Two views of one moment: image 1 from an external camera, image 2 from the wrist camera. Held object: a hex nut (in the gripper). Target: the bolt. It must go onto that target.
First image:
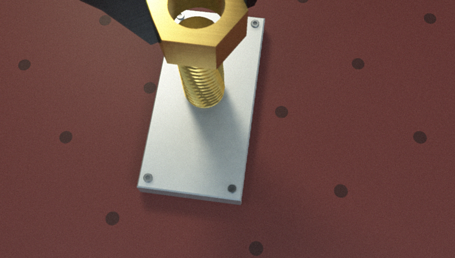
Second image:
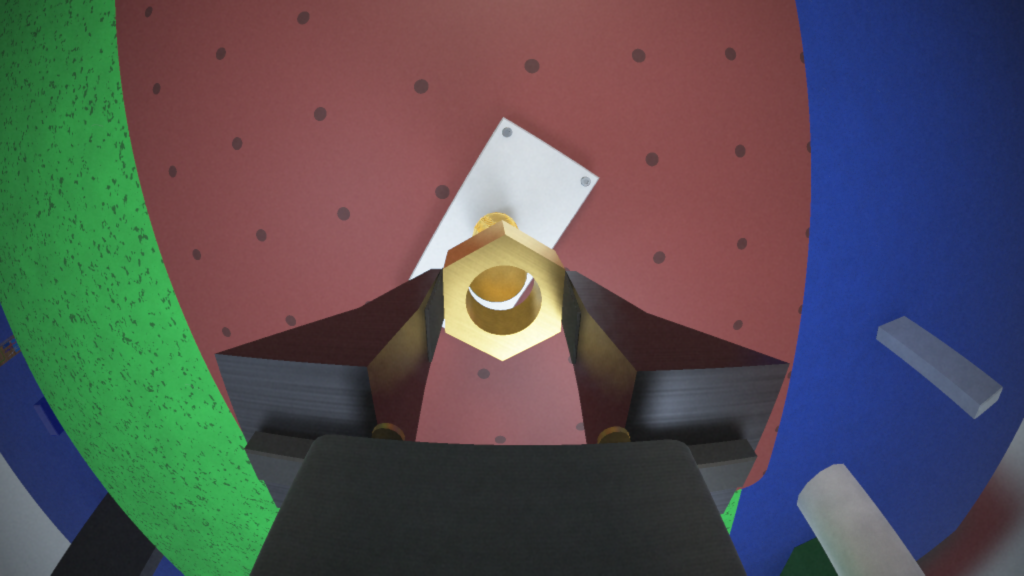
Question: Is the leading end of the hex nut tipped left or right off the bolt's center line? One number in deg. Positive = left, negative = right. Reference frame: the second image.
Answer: 2
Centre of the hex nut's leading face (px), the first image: (198, 30)
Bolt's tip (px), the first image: (196, 36)
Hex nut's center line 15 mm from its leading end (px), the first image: (196, 11)
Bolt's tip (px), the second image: (496, 275)
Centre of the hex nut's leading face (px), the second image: (501, 279)
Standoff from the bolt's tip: 4.3 mm
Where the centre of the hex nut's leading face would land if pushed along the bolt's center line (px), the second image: (500, 275)
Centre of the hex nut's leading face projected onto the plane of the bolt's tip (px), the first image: (199, 35)
